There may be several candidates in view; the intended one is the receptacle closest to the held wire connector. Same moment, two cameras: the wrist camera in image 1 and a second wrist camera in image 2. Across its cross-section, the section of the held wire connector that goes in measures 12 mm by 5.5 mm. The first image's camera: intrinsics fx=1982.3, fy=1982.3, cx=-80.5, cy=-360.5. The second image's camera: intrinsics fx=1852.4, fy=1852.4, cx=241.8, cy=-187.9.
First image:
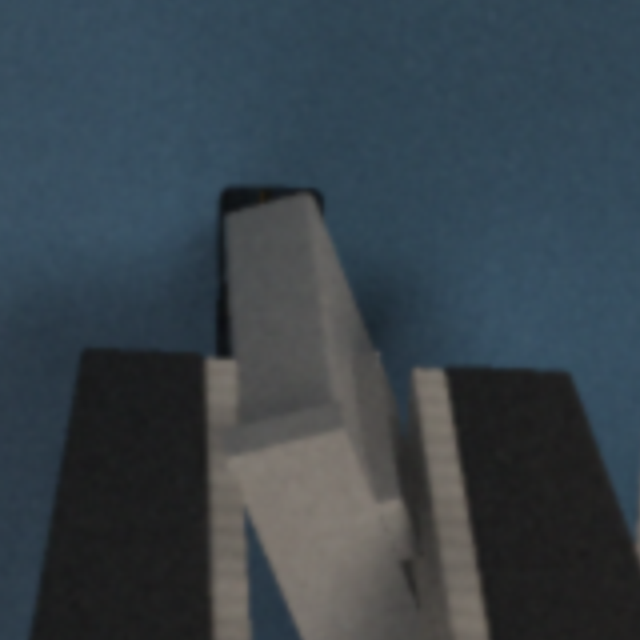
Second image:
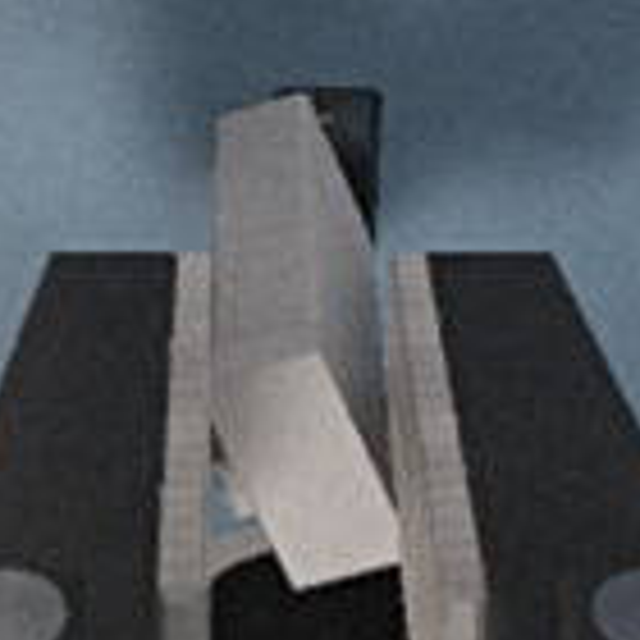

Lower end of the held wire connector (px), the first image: (299, 284)
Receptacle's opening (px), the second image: (325, 177)
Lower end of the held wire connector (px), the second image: (295, 184)
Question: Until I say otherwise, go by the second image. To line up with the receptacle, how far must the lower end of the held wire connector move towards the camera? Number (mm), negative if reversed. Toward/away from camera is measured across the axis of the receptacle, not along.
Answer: 0.1
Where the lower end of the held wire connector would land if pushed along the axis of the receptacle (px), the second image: (295, 179)
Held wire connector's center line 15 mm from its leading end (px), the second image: (303, 373)
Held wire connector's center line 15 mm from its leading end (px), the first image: (319, 459)
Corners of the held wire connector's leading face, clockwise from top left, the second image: (211, 116), (305, 87), (375, 249), (286, 275)
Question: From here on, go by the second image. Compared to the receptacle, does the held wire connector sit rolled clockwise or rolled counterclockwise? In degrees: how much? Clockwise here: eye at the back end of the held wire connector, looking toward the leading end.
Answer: 21° counterclockwise
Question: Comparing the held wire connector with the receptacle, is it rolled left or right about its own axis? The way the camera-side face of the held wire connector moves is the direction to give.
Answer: Left
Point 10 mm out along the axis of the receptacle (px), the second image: (332, 302)
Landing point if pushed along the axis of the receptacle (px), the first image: (298, 280)
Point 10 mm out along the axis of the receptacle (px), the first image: (280, 385)
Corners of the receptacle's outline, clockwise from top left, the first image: (219, 184), (325, 188), (318, 376), (215, 371)
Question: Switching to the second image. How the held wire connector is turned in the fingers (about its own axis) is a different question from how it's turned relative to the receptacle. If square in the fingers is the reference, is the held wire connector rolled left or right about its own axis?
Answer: Left
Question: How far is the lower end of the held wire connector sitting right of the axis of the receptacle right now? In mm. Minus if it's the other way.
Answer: -1.7
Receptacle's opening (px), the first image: (269, 281)
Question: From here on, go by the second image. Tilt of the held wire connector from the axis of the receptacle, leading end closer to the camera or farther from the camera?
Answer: Farther
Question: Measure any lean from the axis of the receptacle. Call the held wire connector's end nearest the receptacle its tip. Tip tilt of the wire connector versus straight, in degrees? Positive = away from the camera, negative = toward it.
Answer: +2°
